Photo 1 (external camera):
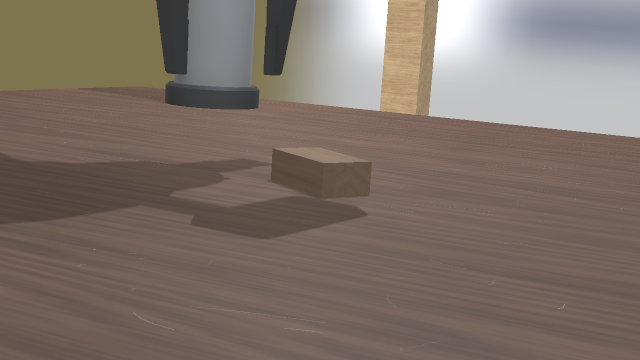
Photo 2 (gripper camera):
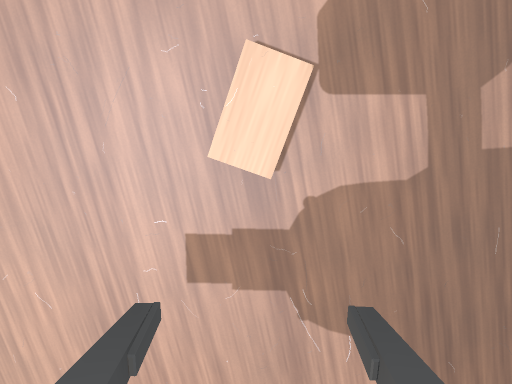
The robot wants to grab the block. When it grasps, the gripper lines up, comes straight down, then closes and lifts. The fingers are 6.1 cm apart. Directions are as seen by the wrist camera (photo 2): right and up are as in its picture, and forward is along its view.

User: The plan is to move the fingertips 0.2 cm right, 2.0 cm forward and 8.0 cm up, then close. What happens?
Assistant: It's held firmly, and lifts cleanly.

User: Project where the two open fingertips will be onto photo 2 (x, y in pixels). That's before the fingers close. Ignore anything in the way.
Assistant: (180, 83) and (339, 86)
